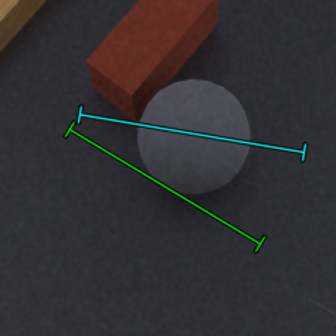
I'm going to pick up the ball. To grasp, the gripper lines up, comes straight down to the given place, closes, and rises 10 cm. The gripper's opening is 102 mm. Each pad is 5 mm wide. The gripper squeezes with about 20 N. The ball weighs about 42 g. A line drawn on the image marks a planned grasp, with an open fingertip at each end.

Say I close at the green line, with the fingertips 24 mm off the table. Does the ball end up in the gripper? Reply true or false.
false
